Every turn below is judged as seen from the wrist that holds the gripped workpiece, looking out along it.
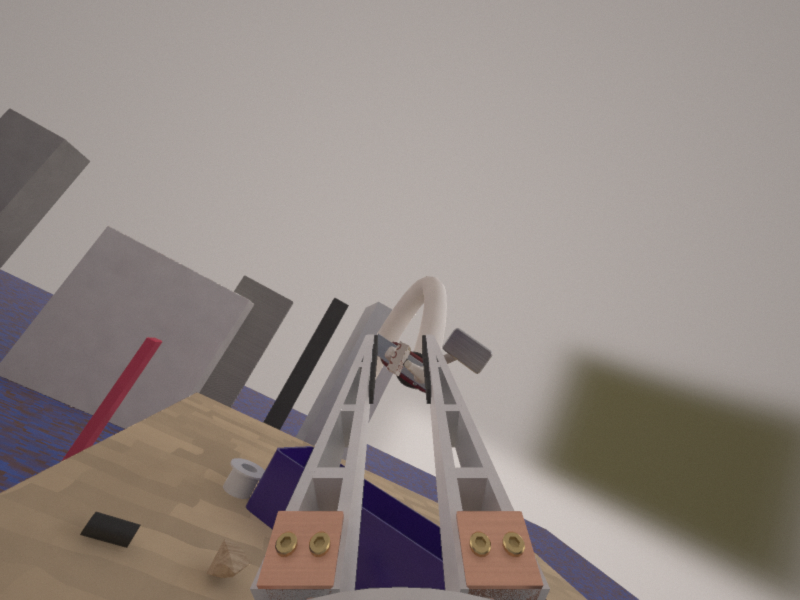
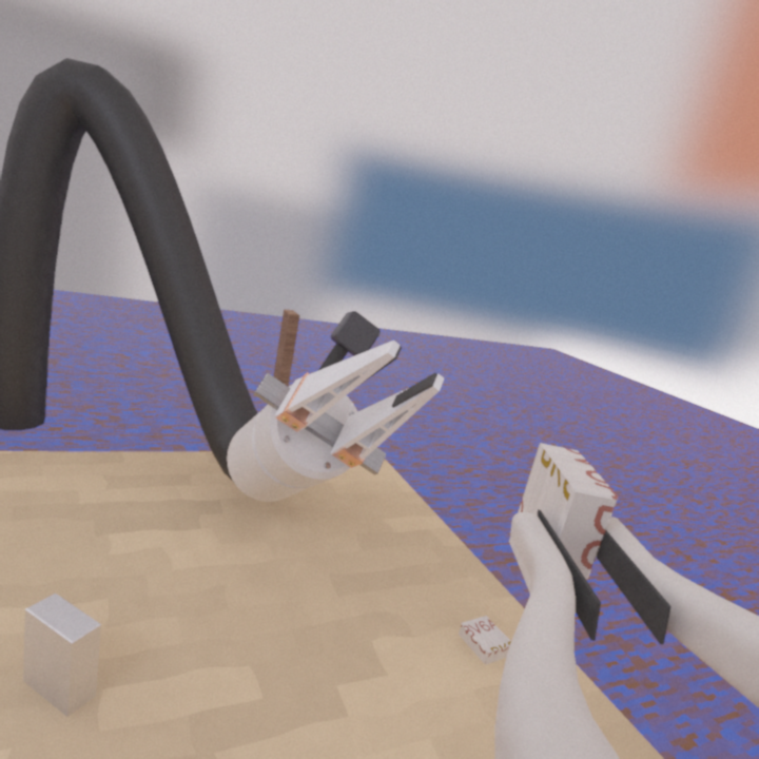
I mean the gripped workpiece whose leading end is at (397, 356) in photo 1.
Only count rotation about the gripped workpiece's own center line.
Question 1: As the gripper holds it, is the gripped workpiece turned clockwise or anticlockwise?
clockwise
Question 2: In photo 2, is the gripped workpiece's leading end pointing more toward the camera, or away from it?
away
